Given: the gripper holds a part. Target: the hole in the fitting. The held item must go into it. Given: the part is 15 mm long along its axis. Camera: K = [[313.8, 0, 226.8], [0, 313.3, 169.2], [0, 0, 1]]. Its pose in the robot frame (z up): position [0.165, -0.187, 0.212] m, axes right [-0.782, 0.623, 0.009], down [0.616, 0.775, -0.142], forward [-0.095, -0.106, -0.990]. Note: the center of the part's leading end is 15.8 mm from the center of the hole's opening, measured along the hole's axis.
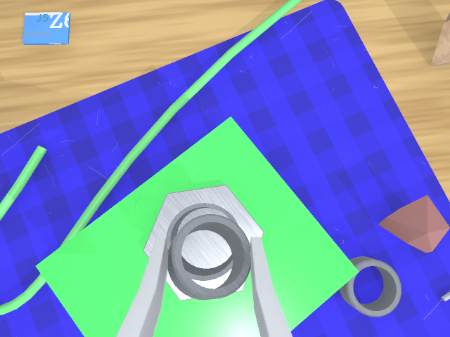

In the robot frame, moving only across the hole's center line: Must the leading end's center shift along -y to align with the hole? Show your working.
Move right ≈ -1.5 mm, along [-0.78, 0.62, 0.00]
Move down in the image ≈ -6.6 mm, along [0.62, 0.78, 0.00]
y: -1.5 × 0.62 + -6.6 × 0.78 = -6.1 mm
Answer: Yes

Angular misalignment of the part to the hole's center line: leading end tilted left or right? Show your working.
Leading end at (204, 259)
10 mm back along its center line: (210, 256)
If it were straight, that would be at (203, 262)
The difference has a component of 7.1 px right
At about 2.41 px/mm, that's 7.1 / 2.41 = 2.9 mm
Its rear end leans asin(2.9 / 10) = 17° that way, so its leading end points left
Answer: Left

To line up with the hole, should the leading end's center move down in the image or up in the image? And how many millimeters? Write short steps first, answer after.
Leading end at (204, 259), hole at (203, 241)
Gap along the axis ≈ 15.8 mm
Pushed straight in, it lands at (206, 254)
Its miss has a component of 13.6 px down in the image
Scale that way ≈ 2.07 px/mm
Offset = 13.6 / 2.07 = 6.6 mm
Answer: 6.6 mm up

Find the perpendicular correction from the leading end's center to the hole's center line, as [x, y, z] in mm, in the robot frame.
[-2.9, -6.1, 0.0]

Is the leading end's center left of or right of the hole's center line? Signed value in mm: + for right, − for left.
+1.5

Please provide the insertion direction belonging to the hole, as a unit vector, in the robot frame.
[0.00, 0.00, -1.00]

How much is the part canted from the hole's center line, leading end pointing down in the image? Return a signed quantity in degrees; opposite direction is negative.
+15

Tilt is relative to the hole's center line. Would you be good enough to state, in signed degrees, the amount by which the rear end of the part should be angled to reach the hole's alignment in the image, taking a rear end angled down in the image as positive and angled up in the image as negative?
+15°

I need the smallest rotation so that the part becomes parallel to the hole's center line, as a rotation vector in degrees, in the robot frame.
[-1, 23, 0]
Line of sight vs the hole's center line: 6 degrees
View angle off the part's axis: 16 degrees
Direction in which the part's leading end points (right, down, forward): [-0.30, 0.39, 0.87]
